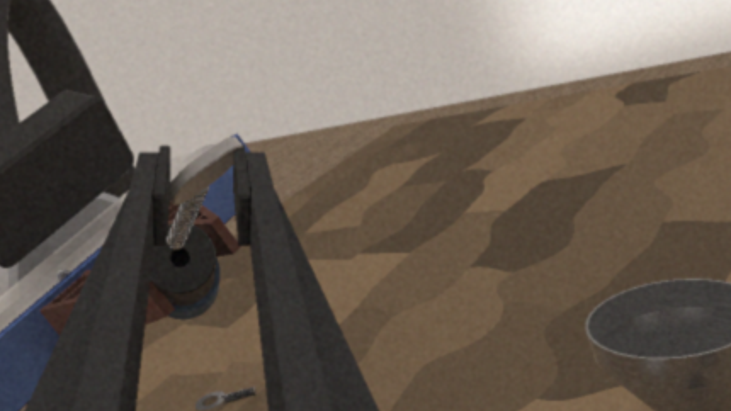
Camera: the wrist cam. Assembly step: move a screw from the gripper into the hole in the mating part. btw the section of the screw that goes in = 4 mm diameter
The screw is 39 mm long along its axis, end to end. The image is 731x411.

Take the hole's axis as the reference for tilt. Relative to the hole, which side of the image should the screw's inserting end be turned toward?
Right

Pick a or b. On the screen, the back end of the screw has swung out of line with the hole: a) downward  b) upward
b

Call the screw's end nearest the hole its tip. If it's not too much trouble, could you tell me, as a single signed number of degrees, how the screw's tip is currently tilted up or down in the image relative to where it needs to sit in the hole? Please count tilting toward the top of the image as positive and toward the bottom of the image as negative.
-9.5°

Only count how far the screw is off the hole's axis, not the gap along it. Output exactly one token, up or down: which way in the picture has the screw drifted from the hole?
down

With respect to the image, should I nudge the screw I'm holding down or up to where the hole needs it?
up
